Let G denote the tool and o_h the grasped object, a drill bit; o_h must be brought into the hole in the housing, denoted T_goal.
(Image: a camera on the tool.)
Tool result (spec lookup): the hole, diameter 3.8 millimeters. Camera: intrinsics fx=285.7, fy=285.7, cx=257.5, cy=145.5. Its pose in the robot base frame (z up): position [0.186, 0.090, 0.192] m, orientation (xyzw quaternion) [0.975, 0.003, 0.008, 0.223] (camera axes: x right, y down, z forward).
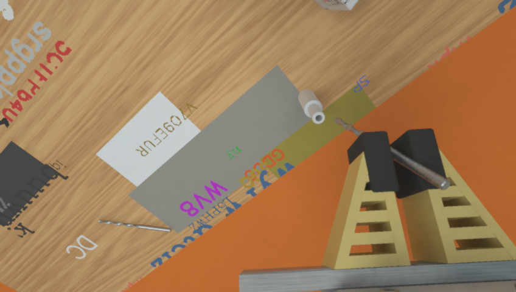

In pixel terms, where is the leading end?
(336, 119)

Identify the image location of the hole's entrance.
(318, 118)

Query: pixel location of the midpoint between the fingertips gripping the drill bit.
(386, 140)

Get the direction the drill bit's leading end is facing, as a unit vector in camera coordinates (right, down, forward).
[-0.30, -0.41, 0.86]

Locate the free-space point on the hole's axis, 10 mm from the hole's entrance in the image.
(322, 124)

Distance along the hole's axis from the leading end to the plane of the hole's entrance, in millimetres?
24.2 mm

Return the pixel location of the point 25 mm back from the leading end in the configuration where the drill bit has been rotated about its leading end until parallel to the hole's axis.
(353, 141)

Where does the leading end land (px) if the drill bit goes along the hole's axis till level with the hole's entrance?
(325, 103)

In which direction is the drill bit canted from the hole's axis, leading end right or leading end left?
Left

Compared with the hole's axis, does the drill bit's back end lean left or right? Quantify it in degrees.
16 degrees right

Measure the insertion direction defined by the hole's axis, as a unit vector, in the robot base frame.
[0.00, 0.00, -1.00]

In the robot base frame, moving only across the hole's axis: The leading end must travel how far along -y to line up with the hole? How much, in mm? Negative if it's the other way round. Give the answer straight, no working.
8.4

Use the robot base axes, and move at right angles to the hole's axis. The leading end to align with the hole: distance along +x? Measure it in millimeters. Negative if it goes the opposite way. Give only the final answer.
-2.6

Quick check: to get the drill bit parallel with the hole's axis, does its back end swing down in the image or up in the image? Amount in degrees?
1 degree down

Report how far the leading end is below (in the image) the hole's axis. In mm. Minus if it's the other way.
-8.4
